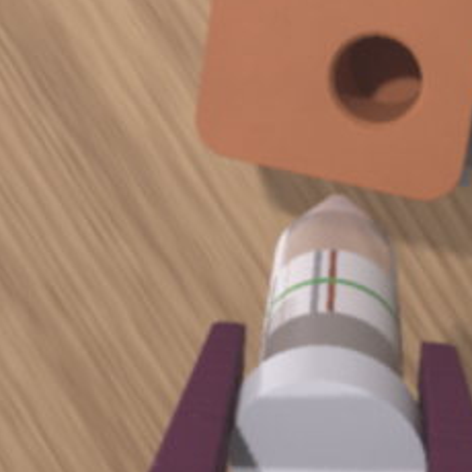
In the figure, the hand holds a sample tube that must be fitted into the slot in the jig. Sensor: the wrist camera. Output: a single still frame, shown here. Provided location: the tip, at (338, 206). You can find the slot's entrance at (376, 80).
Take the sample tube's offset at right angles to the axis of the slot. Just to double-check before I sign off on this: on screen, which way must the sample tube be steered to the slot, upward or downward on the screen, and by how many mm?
Upward, 15.9 mm
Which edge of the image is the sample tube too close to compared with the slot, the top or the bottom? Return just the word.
bottom
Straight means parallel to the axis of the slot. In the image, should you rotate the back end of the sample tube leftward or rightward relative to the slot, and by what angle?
Leftward, 7°
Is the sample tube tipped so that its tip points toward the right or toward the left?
Its tip points toward the left.
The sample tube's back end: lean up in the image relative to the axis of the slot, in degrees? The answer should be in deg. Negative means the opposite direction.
-13
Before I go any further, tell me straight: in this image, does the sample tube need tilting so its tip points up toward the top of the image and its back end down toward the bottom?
No
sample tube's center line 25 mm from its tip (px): (334, 290)
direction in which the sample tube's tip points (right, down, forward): [0.14, -0.30, 0.94]
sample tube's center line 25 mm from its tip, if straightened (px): (313, 253)
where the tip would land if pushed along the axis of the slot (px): (369, 149)
